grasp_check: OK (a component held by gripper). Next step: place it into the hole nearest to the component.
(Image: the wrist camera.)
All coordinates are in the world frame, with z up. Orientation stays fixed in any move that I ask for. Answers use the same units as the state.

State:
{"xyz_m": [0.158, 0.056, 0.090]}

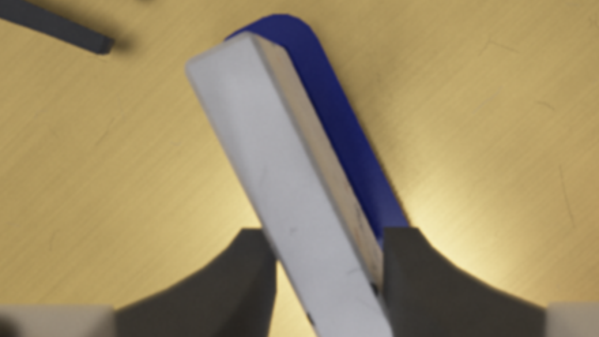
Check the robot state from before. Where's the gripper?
[0.158, 0.056, 0.090]
